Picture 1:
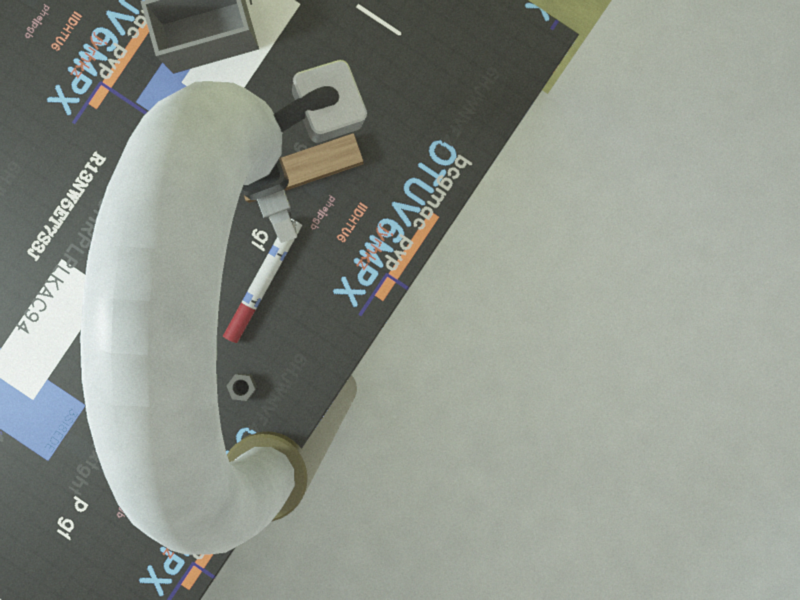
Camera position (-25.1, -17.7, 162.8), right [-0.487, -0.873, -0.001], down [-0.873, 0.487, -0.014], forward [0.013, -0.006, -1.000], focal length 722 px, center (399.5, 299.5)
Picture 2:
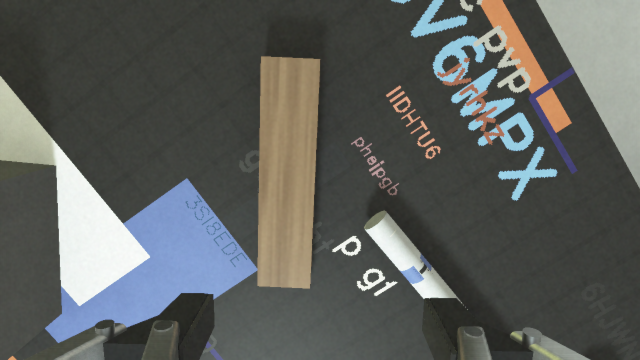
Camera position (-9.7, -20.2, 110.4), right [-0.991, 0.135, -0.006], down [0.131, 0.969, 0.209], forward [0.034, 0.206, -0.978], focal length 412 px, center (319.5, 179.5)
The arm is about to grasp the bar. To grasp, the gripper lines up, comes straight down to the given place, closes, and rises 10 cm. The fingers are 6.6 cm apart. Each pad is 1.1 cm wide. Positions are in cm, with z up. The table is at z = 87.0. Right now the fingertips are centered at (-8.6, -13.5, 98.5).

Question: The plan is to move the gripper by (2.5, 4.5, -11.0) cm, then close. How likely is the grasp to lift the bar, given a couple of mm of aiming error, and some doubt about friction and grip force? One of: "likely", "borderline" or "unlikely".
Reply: borderline

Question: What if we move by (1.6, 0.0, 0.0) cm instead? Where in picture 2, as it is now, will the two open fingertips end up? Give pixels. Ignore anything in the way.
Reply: (165, 315) and (372, 319)

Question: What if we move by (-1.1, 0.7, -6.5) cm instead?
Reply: (274, 248) and (413, 251)

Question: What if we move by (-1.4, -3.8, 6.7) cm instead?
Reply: (133, 304) and (615, 313)

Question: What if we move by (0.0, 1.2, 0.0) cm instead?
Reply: (221, 343) and (425, 347)

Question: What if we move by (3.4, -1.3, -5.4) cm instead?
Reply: (165, 229) and (314, 231)

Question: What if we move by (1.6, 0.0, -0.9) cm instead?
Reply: (176, 301) and (370, 305)

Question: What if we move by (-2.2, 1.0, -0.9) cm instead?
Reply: (288, 316) and (482, 320)
